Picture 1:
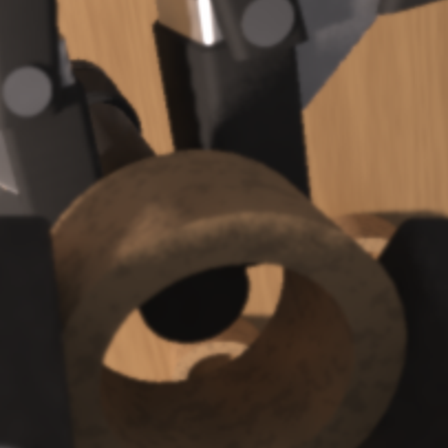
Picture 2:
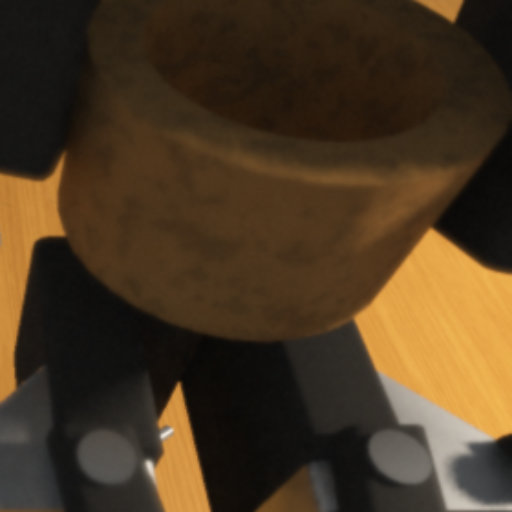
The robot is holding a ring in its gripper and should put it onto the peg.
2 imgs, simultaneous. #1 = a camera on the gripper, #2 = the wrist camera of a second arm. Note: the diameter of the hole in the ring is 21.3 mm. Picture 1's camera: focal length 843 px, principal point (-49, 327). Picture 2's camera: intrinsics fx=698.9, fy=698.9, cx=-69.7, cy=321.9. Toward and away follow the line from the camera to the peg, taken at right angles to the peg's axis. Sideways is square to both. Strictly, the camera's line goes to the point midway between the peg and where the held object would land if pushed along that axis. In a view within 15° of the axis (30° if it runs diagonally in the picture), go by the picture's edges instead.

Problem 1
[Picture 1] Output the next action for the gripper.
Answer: It's lined up and straight, so push it straight on.
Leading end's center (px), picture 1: (176, 292)
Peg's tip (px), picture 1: (194, 295)
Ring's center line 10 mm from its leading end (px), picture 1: (204, 340)
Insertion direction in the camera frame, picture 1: [-0.02, -0.48, 0.88]
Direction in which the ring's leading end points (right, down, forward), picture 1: [-0.02, -0.48, 0.88]
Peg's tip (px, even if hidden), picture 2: (195, 208)
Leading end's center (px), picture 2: (217, 214)
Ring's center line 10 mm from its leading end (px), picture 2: (256, 124)
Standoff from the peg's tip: 0 mm
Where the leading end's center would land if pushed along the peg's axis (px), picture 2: (216, 215)
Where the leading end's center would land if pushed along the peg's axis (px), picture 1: (175, 291)
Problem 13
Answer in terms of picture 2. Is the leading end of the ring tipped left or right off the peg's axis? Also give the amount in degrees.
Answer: 0°
